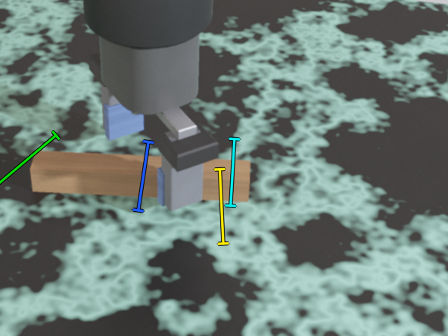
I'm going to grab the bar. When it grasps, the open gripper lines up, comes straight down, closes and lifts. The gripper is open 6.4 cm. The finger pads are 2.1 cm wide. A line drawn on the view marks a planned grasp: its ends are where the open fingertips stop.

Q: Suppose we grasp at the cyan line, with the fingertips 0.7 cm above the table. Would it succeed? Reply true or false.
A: true
